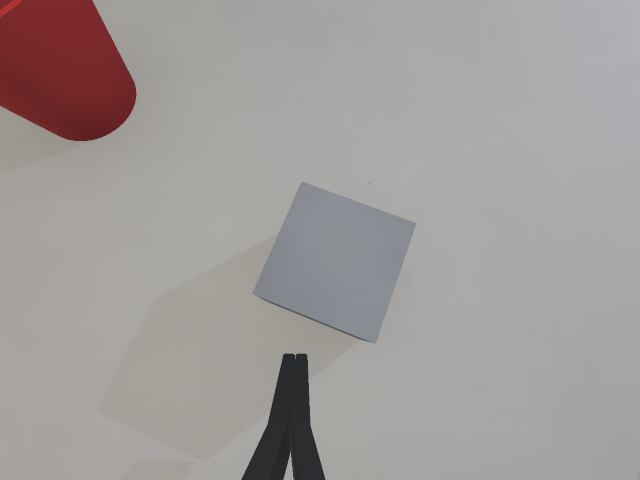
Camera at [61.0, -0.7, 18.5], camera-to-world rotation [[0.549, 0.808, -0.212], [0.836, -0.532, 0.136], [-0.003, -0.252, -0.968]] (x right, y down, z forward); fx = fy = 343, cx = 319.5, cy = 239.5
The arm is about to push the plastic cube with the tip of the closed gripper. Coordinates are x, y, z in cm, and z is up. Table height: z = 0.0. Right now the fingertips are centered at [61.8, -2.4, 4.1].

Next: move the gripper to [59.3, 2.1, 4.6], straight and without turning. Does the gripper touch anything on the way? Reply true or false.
true

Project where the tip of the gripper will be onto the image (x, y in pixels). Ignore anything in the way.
[354, 255]

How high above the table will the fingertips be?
4.6 cm

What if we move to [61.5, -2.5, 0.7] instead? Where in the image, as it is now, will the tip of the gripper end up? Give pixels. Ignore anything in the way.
[297, 357]

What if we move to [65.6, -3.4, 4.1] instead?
[328, 476]
